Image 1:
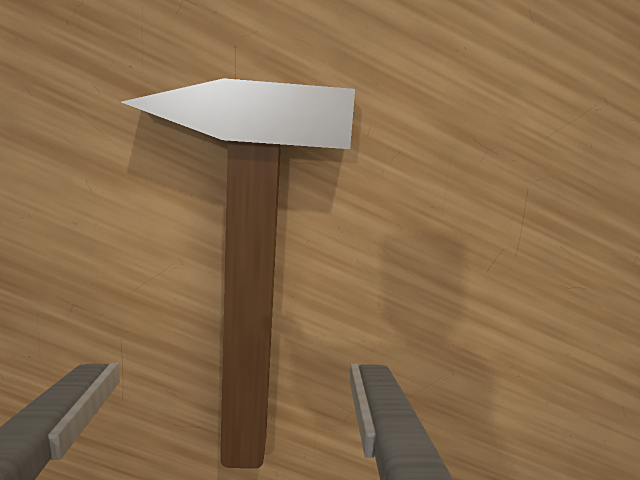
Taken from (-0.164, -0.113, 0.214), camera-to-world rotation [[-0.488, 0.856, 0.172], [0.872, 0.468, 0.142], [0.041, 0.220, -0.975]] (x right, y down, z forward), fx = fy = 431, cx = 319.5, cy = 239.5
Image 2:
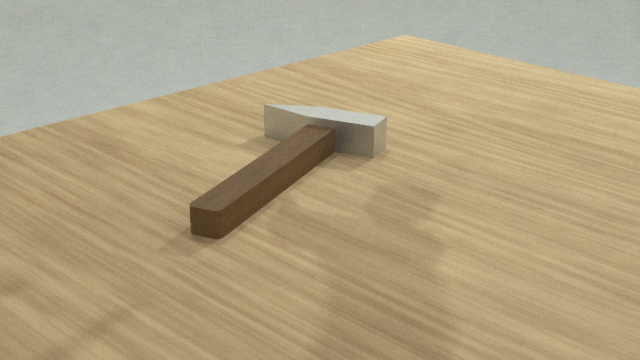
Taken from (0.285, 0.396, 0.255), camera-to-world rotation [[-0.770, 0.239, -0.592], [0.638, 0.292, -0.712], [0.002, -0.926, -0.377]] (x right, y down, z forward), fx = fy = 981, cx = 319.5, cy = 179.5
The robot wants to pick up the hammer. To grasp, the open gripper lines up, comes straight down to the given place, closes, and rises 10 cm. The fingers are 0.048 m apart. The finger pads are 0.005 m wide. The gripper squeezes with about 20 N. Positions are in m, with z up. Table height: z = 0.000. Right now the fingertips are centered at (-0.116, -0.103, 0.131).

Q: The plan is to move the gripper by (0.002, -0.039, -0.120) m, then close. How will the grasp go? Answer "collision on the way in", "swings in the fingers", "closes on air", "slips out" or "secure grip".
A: collision on the way in

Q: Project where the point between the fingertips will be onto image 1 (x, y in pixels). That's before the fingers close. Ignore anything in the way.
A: (197, 208)

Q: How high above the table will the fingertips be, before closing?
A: 0.011 m
